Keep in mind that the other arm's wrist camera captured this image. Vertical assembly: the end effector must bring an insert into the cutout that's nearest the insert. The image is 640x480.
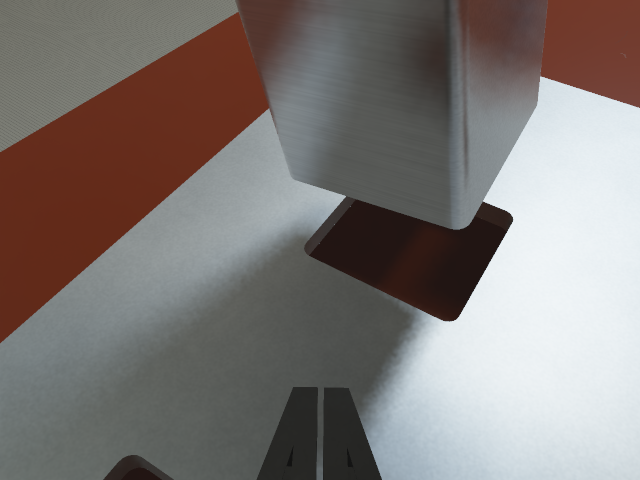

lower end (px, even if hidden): [413, 140]
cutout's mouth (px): [411, 232]
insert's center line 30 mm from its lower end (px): [401, 15]
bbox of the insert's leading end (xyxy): [291, 71, 535, 231]
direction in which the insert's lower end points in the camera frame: [0.19, 0.63, 0.76]

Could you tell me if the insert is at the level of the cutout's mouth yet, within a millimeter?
no
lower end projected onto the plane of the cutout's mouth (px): [397, 237]
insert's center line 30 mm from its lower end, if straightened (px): [435, 9]

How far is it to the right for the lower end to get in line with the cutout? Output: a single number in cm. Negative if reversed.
+0.32

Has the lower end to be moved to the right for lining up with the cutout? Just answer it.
yes

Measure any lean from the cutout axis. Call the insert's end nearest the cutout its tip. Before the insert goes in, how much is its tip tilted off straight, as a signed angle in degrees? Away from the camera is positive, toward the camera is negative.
+5°

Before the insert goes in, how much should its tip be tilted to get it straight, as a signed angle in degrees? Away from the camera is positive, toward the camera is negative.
-5°

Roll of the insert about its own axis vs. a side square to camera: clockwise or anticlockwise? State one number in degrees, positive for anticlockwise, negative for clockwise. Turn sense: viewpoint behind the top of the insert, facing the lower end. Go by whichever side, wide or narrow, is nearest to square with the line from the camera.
-30

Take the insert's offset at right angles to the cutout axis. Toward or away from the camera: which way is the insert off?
Toward the camera

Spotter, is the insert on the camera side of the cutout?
Yes
